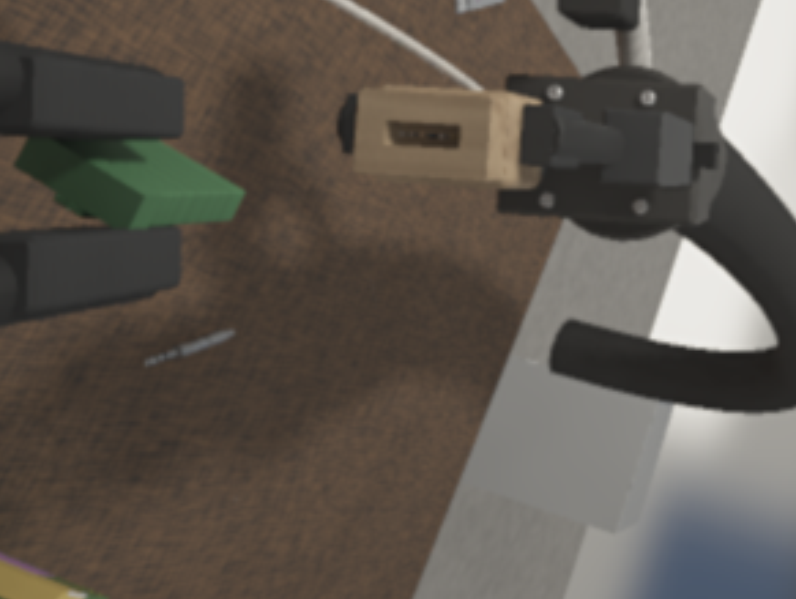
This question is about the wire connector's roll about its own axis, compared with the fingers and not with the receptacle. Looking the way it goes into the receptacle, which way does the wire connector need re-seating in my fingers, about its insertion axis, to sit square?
Counterclockwise
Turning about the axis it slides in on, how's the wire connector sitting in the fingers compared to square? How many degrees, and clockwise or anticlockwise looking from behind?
28.4 degrees clockwise
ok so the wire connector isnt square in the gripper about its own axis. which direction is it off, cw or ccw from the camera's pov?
cw
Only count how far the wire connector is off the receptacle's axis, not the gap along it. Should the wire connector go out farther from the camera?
No
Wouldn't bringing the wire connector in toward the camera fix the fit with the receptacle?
Yes
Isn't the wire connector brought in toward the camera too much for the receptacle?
No
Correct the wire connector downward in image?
No
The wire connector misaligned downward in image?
Yes
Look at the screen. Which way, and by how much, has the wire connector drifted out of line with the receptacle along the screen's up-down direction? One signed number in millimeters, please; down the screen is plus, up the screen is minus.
+8.8 mm
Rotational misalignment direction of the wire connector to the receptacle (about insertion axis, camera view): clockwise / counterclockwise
clockwise
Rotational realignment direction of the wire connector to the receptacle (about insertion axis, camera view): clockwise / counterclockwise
counterclockwise
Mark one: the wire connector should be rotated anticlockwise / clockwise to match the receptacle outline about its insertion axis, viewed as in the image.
anticlockwise
